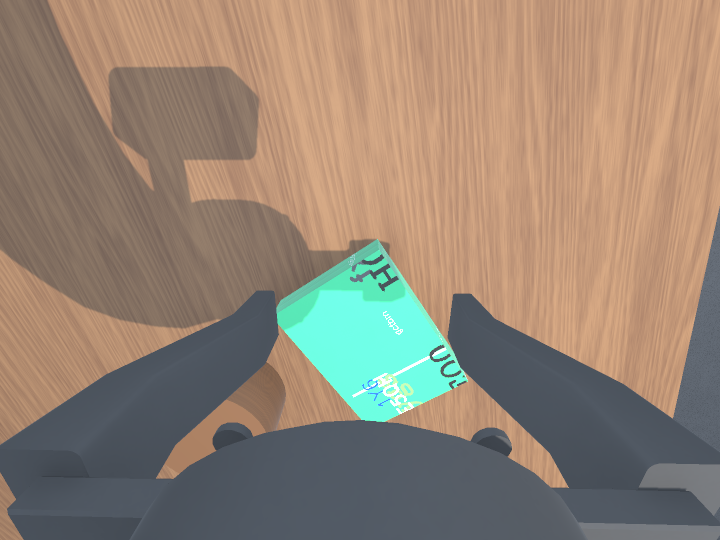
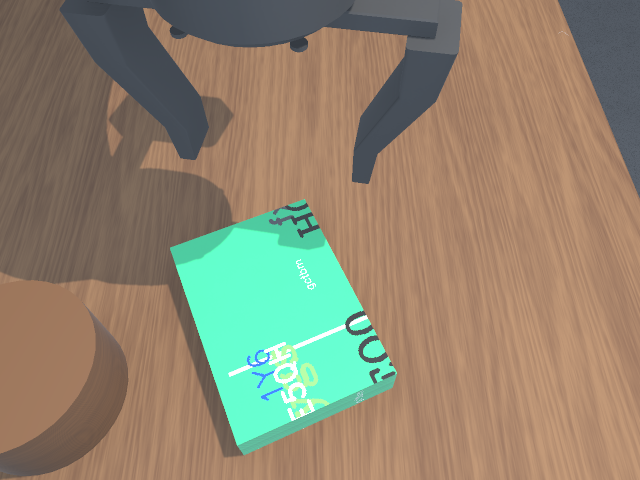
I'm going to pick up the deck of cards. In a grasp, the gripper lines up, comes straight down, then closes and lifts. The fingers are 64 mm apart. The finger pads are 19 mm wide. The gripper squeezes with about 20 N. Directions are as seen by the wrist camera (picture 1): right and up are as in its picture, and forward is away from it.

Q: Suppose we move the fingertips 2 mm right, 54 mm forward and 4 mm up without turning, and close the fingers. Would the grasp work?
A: No

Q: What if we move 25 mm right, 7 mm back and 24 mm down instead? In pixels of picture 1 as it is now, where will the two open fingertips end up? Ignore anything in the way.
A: (342, 386) and (526, 389)

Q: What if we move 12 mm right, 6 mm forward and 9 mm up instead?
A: (311, 289) and (476, 292)

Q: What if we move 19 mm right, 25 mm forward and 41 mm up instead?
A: (333, 214) and (476, 216)

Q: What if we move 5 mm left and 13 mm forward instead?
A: (272, 309) and (428, 312)

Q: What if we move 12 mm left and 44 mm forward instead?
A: (275, 302) and (401, 304)

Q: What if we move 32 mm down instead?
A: (276, 400) and (450, 403)

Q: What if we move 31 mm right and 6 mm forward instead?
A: (360, 312) and (525, 314)

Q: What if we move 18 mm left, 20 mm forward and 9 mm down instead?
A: (248, 327) and (395, 329)
